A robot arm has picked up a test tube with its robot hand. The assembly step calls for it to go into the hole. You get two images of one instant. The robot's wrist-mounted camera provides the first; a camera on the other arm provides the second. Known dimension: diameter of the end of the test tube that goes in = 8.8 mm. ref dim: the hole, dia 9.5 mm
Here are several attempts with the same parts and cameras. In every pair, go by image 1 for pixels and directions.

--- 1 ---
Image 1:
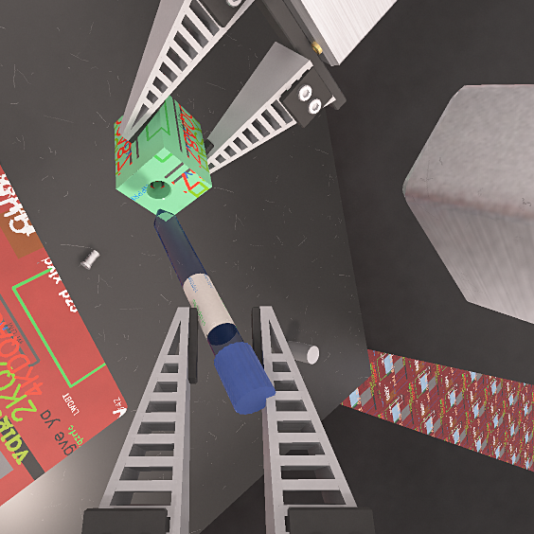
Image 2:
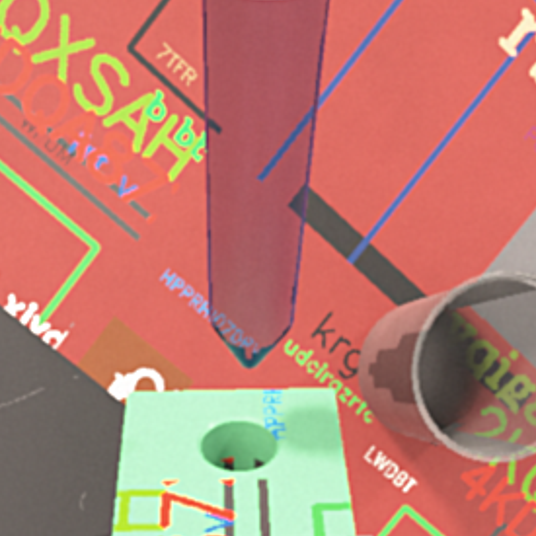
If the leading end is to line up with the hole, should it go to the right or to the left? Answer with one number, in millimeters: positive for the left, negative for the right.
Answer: -0.3
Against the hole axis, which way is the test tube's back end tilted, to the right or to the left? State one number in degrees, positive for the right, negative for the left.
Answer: 12
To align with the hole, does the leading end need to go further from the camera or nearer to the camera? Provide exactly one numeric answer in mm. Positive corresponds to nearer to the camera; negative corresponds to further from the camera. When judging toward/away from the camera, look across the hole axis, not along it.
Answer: -1.4
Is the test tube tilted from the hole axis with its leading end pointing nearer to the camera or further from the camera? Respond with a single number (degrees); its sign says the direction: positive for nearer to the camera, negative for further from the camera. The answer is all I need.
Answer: -13
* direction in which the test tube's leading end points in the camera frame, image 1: [-0.35, -0.67, 0.65]

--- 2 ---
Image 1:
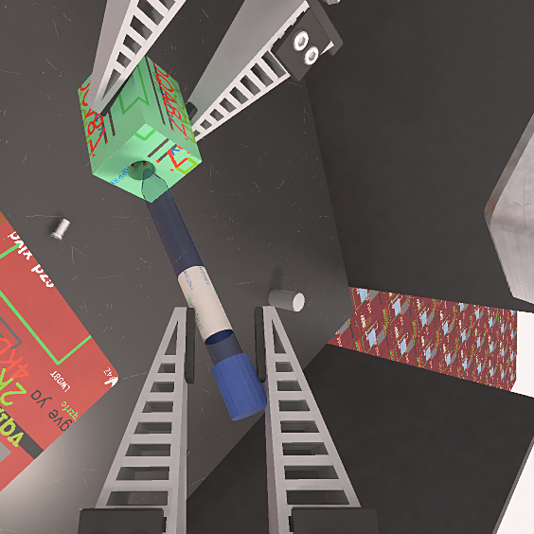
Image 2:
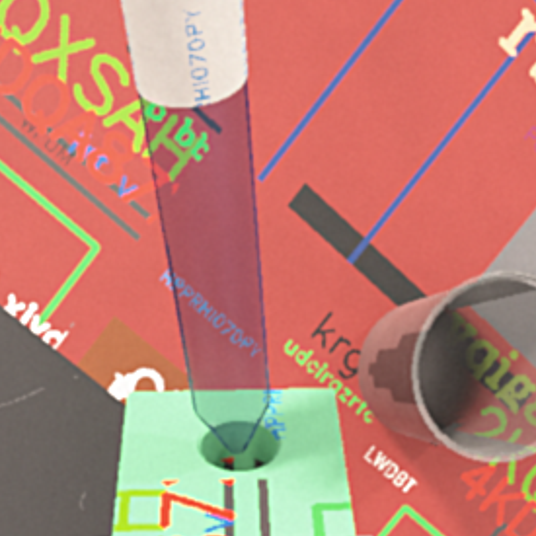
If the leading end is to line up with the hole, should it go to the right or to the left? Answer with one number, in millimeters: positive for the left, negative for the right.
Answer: 1.8
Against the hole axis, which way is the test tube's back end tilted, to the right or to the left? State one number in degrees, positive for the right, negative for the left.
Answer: 8
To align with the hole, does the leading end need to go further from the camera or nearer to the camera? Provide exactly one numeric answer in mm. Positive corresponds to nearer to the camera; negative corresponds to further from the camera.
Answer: -1.1
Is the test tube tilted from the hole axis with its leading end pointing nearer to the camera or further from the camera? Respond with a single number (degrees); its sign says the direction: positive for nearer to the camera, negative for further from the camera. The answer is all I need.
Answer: -1
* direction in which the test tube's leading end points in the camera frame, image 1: [-0.38, -0.84, 0.38]
